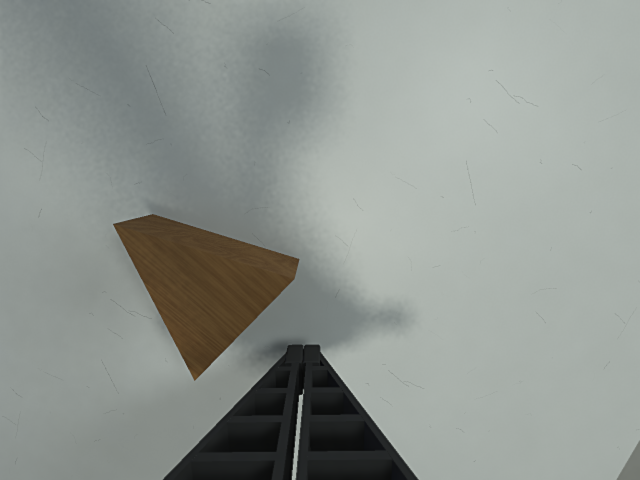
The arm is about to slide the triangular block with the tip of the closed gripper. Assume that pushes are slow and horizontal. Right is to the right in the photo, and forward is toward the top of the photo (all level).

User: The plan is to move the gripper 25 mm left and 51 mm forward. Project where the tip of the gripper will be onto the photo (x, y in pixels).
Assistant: [250, 265]

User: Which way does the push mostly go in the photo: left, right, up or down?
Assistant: up

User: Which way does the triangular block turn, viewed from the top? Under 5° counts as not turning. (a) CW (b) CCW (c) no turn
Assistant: b

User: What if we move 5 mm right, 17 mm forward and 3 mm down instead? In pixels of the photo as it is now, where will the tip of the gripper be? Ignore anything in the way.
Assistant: [314, 326]
